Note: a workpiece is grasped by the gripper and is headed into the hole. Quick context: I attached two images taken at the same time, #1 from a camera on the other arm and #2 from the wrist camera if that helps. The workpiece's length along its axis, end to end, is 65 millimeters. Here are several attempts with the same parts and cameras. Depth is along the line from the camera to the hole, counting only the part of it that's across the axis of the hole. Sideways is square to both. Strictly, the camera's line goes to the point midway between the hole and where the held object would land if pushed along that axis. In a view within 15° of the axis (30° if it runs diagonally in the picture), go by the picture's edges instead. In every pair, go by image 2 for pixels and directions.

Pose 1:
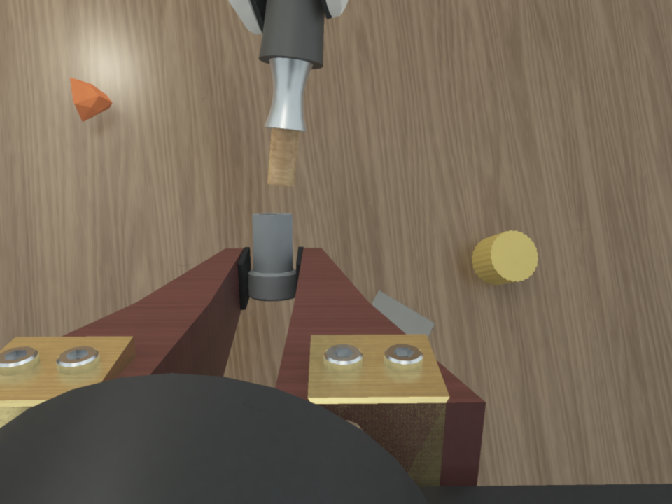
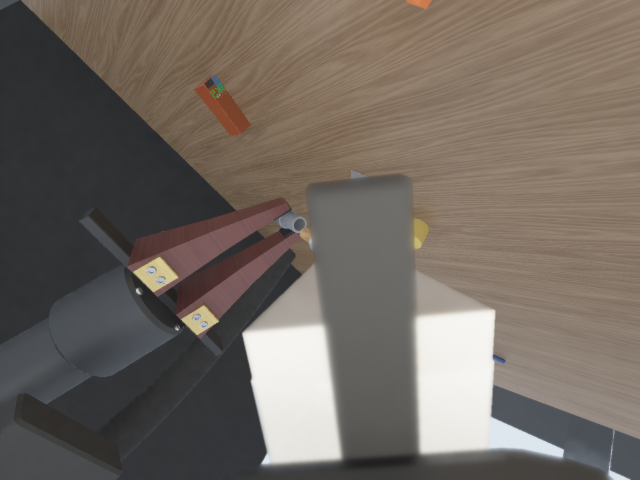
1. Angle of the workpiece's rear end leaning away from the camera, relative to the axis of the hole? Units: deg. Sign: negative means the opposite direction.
4
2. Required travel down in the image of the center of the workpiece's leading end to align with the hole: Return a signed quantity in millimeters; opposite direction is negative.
-3.1
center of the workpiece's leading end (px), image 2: (304, 232)

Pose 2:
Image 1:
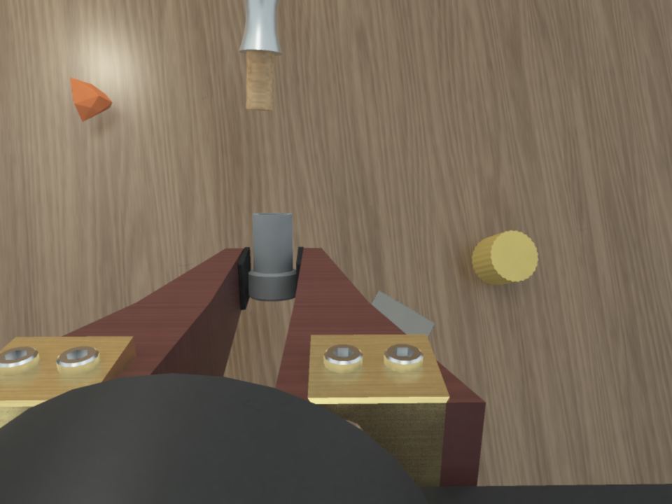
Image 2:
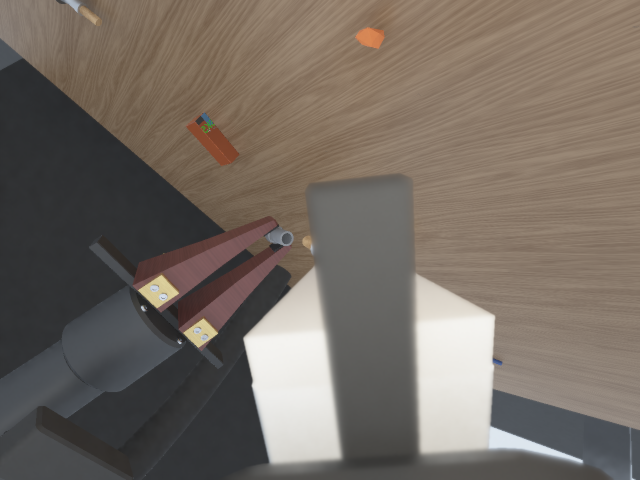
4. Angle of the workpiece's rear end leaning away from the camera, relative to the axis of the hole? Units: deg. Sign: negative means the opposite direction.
0
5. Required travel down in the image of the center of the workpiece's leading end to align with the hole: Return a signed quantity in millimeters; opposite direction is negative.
3.3
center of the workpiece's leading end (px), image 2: (307, 241)

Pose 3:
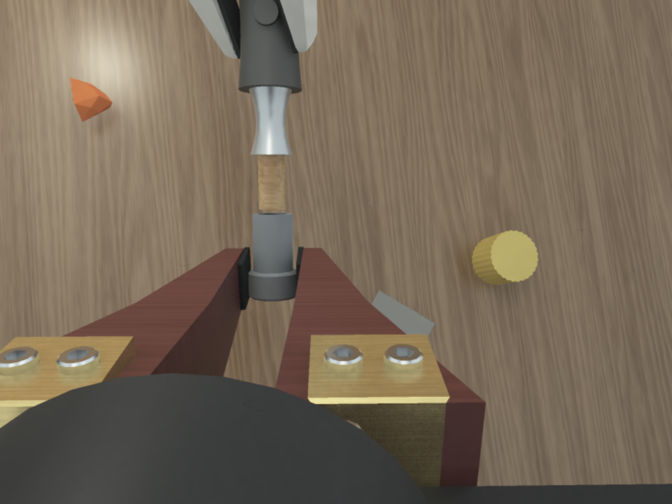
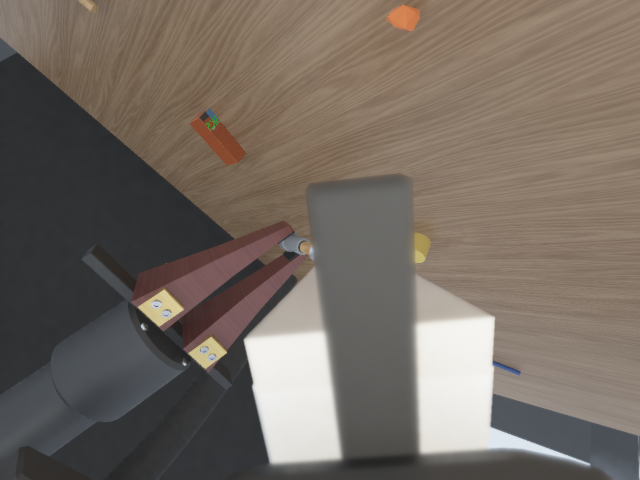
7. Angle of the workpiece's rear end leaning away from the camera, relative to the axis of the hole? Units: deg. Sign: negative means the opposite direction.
0
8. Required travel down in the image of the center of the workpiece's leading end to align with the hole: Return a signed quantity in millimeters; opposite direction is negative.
0.0
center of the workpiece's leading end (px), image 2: (304, 247)

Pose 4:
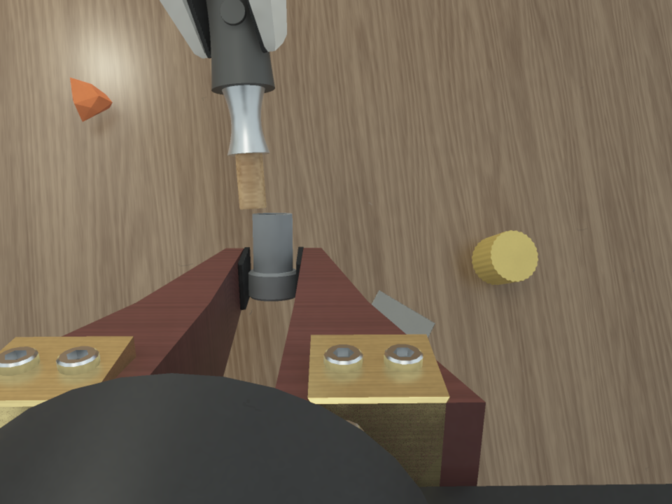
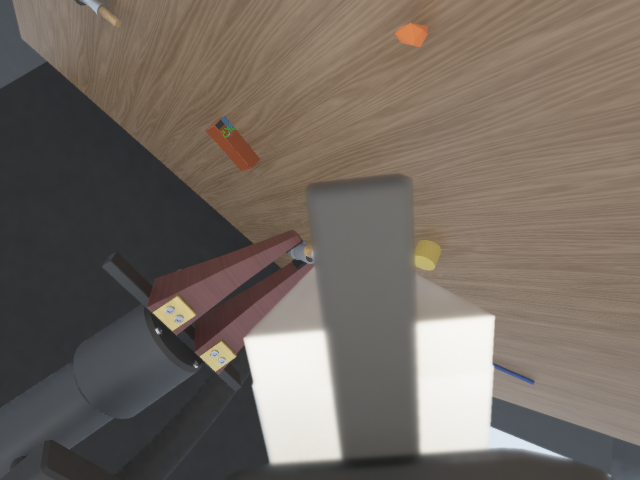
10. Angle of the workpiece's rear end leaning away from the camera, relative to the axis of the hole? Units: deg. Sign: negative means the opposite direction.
-3
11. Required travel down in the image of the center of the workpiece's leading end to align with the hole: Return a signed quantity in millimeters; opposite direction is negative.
2.4
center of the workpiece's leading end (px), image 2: (308, 250)

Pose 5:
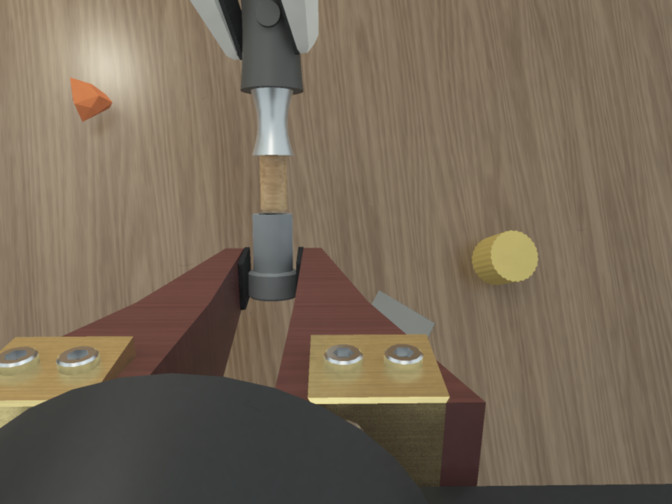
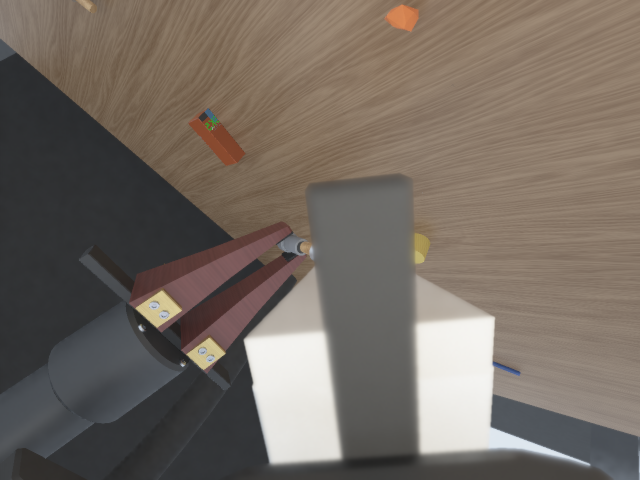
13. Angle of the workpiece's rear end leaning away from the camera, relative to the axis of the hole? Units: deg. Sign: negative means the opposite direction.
0
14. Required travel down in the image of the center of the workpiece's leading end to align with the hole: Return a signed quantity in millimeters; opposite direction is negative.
0.9
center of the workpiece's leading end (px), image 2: (304, 246)
